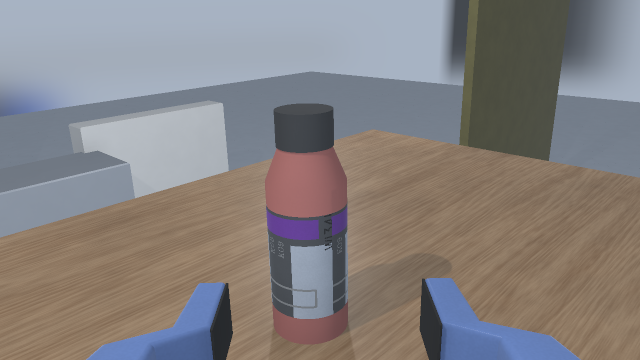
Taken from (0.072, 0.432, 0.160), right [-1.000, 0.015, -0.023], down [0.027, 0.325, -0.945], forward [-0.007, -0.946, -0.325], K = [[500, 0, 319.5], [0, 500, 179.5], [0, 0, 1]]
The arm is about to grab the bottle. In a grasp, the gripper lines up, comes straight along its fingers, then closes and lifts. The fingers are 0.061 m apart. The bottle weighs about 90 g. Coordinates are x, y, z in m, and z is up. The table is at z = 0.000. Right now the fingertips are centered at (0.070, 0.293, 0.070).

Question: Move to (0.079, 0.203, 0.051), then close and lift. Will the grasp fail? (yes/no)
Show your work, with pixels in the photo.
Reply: Open fingertips: (244, 239) and (365, 237)
Their height above the table: 0.051 m
Way in: clear.
The fingers overlap it by 0.017 m from their tips.
Width at the pads: 0.039 m
Once gripped, the pads press on it about 10° from head-on.
Weight: about 90 g
Center of mass: (307, 233)
The pads can hold that.
Answer: no

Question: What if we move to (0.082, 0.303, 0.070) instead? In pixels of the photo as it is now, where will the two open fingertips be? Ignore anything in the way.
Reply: (186, 327) and (387, 323)

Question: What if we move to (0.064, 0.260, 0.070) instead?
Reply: (259, 259) and (418, 255)

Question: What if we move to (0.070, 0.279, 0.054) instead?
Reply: (240, 323) and (410, 320)

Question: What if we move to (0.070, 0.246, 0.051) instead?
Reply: (251, 283) and (395, 280)

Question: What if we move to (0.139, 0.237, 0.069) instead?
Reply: (90, 240) and (233, 236)

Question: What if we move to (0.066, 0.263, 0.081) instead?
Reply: (252, 236) and (417, 232)
